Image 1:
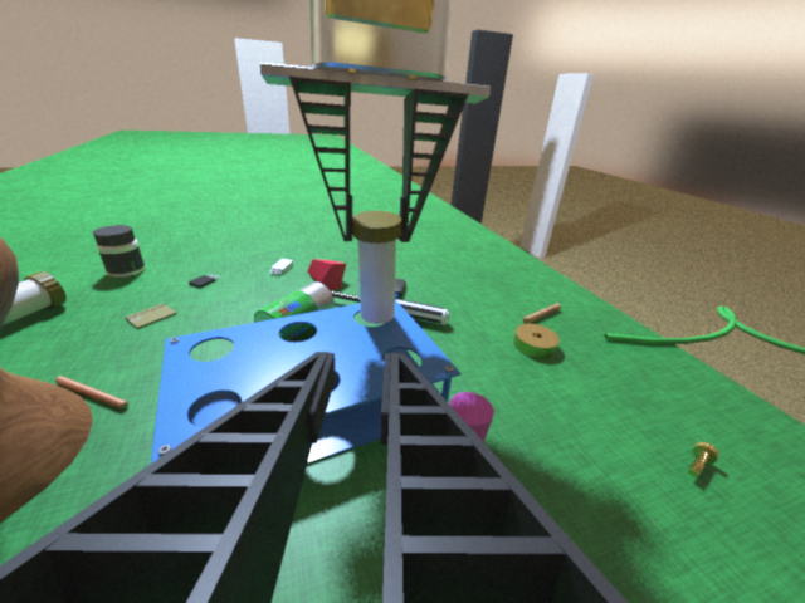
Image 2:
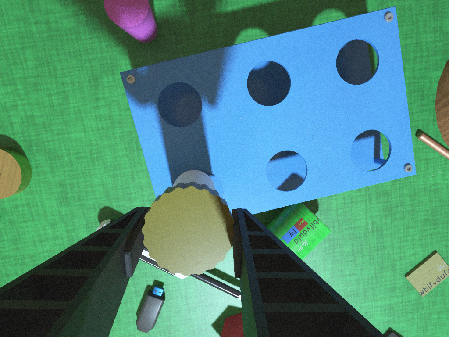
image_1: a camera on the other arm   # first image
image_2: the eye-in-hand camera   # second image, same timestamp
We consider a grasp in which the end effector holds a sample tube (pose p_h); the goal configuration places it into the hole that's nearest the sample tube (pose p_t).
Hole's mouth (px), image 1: (370, 316)
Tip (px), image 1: (377, 314)
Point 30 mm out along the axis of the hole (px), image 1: (371, 281)
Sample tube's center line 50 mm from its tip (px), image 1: (377, 254)
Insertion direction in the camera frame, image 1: [-0.06, 0.87, 0.50]
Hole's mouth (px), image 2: (202, 191)
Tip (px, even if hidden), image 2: (194, 190)
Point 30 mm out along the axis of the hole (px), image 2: (200, 205)
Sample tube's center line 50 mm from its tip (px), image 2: (191, 212)
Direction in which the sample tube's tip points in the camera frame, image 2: [-0.08, -0.11, 0.99]
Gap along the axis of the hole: 2 mm
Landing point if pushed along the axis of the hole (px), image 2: (194, 189)
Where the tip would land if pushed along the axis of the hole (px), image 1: (377, 317)

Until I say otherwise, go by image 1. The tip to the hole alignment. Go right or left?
Left

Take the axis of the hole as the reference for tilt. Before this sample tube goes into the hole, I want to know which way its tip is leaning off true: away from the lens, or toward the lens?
Away from the lens

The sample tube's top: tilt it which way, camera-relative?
Away from the camera.

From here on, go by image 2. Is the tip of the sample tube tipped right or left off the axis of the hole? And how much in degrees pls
Left, 2.2 degrees

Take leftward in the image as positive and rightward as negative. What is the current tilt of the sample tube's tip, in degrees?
2.2°
